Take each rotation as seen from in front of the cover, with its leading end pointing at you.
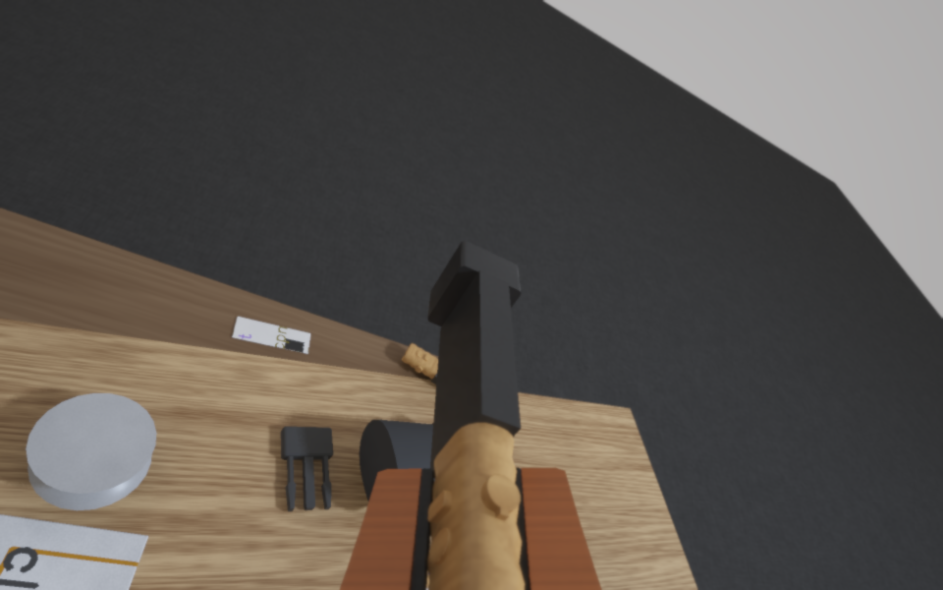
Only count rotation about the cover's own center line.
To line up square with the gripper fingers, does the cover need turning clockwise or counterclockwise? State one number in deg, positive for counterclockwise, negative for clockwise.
-30
